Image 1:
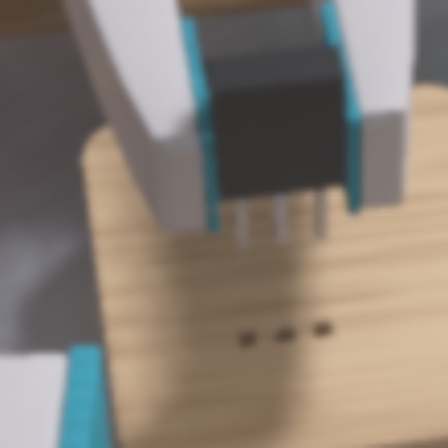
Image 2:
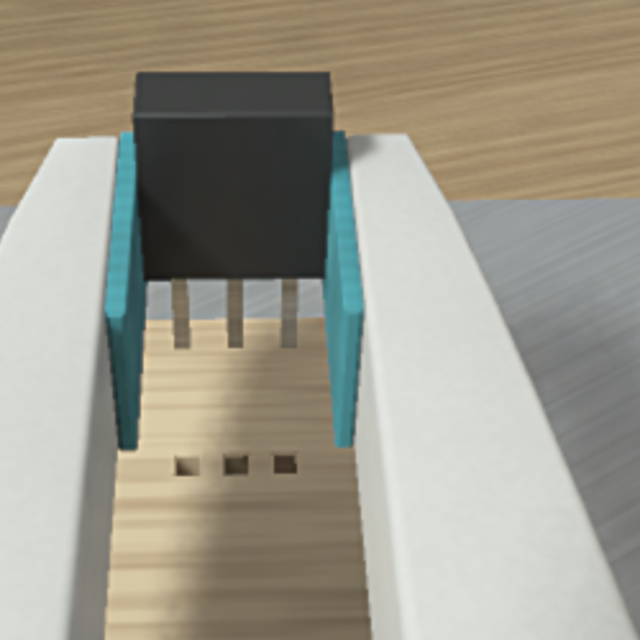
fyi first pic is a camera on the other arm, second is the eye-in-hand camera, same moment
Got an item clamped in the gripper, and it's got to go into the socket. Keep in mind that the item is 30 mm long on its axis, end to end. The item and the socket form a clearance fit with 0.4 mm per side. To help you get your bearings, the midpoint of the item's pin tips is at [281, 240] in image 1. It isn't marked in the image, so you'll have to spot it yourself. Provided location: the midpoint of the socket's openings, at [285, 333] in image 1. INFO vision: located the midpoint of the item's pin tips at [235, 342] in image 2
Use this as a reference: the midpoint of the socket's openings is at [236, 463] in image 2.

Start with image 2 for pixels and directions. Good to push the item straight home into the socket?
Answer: Yes. It's lined up and straight, so guide it straight in.
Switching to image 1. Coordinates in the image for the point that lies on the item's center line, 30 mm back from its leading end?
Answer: [275, 67]
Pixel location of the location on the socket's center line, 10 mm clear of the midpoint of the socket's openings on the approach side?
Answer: [283, 284]
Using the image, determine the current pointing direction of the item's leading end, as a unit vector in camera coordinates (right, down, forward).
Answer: [-0.02, 0.62, 0.78]
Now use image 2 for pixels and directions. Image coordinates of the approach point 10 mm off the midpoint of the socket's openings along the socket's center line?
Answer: [235, 401]
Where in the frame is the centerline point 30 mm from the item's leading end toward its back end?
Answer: [233, 92]
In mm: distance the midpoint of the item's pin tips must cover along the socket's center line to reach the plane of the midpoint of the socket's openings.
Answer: 19 mm
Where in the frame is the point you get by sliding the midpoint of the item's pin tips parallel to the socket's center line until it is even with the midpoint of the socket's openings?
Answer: [236, 463]
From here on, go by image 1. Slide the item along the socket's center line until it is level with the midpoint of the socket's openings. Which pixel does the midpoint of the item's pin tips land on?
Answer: [285, 334]
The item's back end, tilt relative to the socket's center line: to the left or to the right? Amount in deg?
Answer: 0°
